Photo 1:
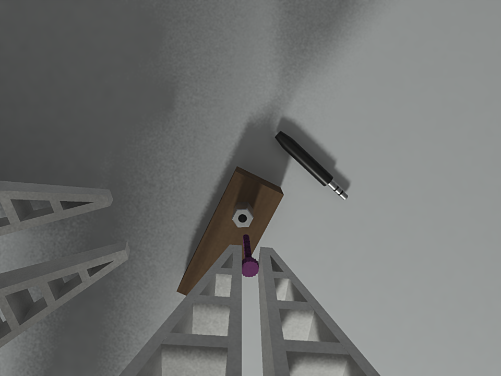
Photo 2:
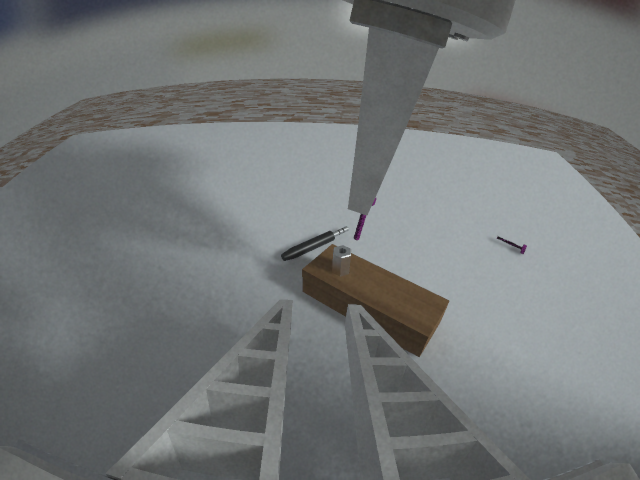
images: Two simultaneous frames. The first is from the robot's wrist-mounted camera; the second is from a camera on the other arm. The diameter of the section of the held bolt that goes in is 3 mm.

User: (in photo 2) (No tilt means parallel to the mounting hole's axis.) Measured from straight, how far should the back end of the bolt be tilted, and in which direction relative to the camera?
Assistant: 4°, toward the camera
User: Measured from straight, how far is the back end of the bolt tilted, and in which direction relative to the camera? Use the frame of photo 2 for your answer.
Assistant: 4°, away from the camera
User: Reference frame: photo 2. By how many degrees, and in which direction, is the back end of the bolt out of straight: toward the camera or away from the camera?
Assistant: 4°, away from the camera
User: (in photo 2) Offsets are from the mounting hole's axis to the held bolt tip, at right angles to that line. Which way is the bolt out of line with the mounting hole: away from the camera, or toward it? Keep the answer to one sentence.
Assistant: It is out of line away from the camera.
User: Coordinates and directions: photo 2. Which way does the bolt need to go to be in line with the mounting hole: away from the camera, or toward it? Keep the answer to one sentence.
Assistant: It needs to go toward the camera.
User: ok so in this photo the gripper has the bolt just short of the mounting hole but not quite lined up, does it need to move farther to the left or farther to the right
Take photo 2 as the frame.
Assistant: farther to the left
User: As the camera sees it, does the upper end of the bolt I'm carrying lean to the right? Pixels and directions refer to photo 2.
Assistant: Yes
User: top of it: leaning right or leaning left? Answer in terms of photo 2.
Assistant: right
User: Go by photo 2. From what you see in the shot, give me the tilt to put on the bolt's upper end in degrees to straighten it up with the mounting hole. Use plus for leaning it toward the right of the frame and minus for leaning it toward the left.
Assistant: -9°
